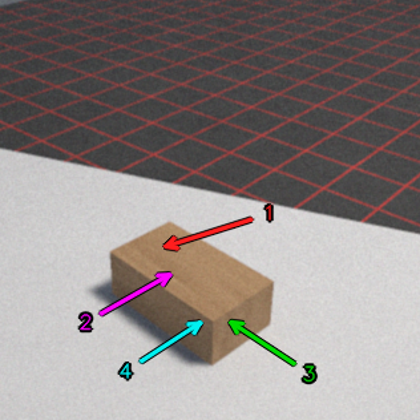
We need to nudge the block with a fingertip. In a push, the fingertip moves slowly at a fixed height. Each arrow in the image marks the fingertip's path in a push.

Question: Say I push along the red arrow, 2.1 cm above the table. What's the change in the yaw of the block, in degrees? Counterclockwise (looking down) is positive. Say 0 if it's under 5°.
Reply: 25
